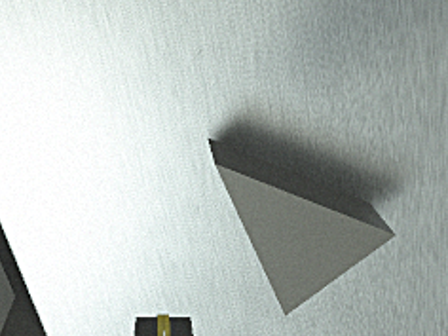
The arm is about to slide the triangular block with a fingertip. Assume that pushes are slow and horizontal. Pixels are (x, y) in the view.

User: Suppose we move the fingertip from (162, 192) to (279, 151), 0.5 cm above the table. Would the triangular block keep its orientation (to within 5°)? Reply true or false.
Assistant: false

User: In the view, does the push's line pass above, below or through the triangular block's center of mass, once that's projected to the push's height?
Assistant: Above it

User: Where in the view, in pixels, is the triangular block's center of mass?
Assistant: (291, 224)
